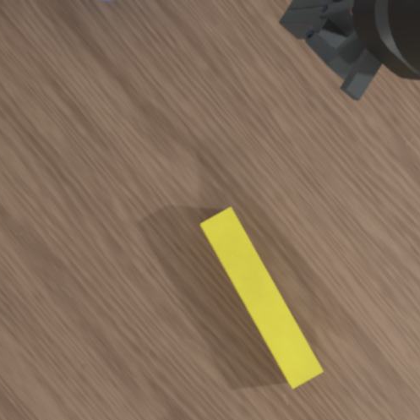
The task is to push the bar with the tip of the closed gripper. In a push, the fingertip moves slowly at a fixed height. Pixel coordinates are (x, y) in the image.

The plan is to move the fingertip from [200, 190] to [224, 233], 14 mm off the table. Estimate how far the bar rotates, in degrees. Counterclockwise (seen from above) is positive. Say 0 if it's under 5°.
0
